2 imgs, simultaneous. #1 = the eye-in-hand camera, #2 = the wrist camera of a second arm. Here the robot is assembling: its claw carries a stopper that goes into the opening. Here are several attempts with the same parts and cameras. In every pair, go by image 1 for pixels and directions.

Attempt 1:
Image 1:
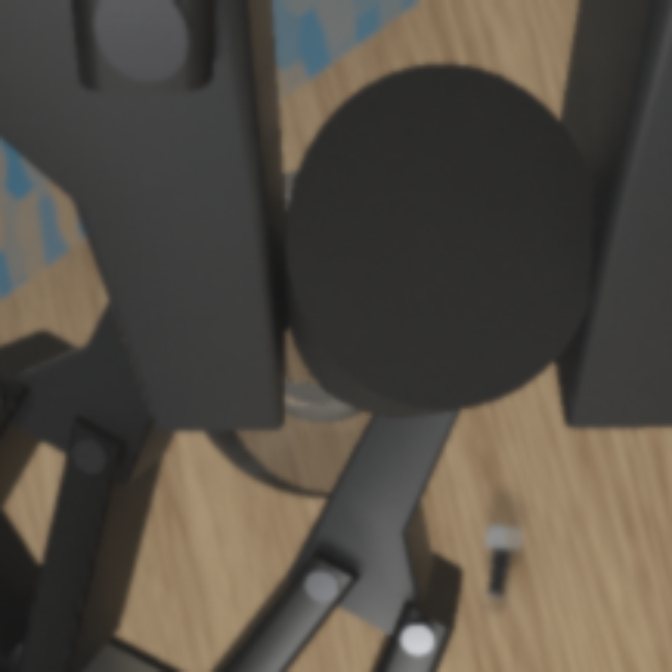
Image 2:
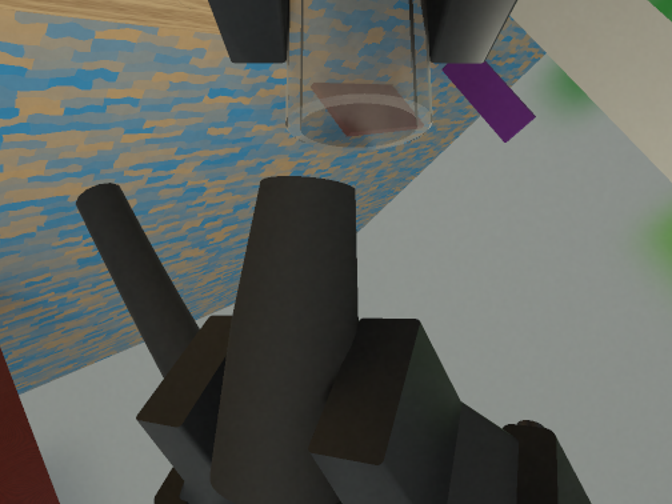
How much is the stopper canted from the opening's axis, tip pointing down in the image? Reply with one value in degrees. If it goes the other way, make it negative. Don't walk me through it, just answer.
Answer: 0

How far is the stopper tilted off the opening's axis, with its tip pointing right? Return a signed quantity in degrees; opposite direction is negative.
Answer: -6
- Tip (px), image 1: (370,331)
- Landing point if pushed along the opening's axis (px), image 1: (368,343)
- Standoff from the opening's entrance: 10.8 mm

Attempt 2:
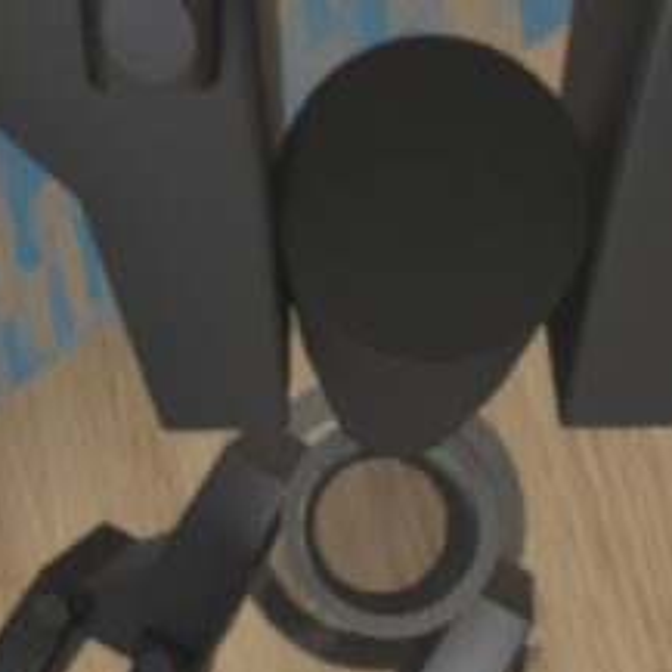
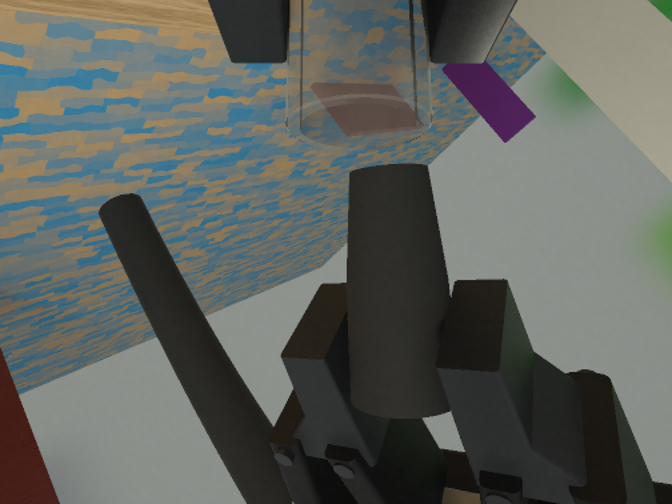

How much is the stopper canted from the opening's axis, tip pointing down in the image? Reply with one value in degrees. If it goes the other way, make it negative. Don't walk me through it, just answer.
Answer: 8

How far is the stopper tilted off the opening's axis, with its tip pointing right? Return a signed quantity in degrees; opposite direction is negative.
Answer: 0
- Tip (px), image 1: (399,384)
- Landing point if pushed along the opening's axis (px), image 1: (397,388)
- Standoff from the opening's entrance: 3.6 mm
